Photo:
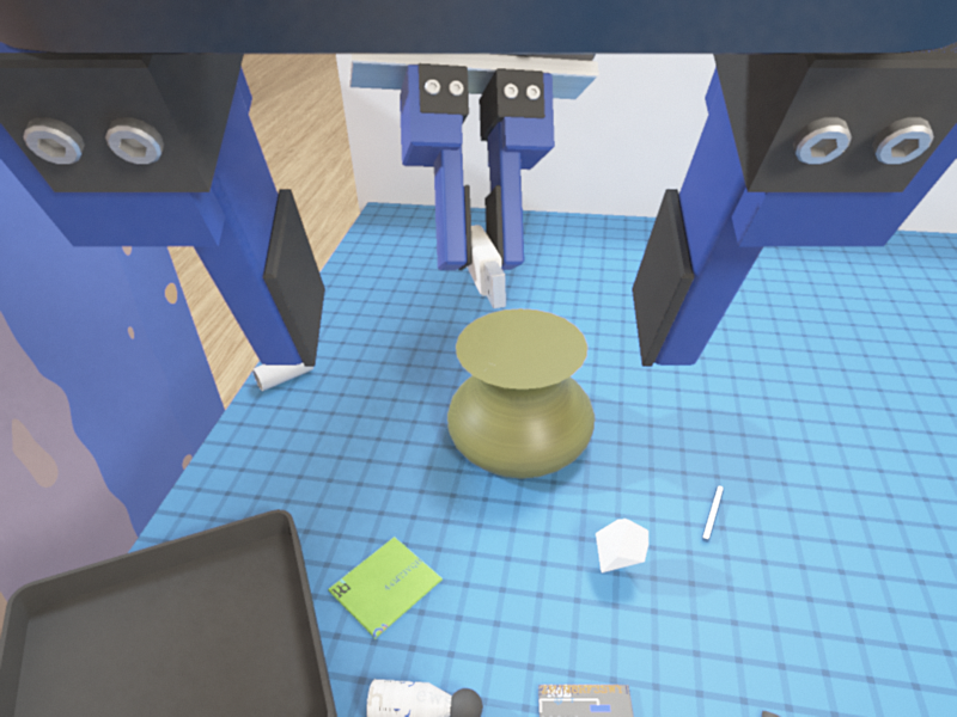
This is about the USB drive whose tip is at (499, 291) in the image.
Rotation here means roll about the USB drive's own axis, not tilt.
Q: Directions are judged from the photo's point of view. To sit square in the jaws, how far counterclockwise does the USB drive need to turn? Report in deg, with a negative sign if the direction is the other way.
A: -8
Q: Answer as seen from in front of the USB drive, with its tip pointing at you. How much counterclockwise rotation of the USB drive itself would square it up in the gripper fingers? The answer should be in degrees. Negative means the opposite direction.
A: -8
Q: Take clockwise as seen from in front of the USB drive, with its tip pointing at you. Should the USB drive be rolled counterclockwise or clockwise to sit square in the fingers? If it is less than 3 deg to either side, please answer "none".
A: Clockwise
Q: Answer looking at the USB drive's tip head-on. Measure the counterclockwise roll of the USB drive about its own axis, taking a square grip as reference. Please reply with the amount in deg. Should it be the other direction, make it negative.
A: 8
